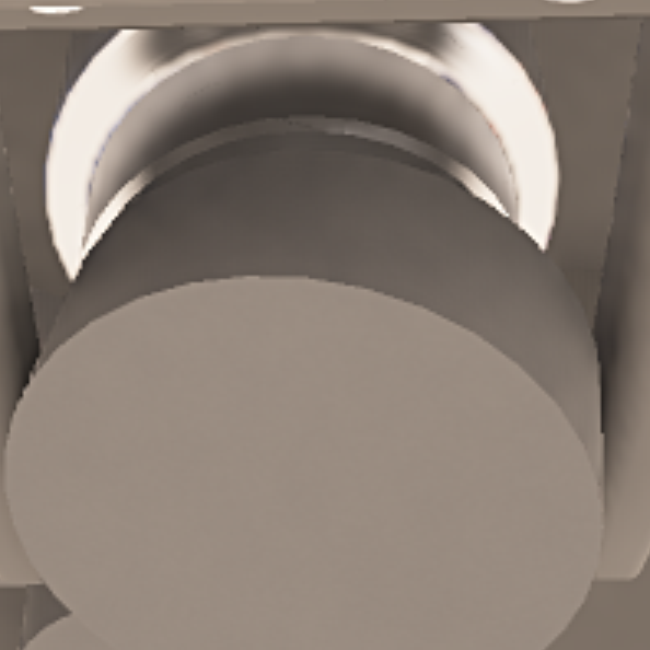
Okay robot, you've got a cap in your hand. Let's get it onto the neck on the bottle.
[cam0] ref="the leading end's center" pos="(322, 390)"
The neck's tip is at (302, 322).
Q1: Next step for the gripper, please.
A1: Tilt the cap's tail end 8 degrees right and 4 degrees away from the camera, pivoting on its leading end. Shift the cap 2.0 mm left and 2.1 mm away from the camera. Then push it straight on.
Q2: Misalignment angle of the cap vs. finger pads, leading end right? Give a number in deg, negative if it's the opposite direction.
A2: 8
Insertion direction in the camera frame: [0.02, -0.73, 0.68]
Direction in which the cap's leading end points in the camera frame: [0.17, -0.68, 0.71]
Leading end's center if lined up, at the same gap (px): (303, 406)
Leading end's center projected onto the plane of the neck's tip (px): (320, 306)
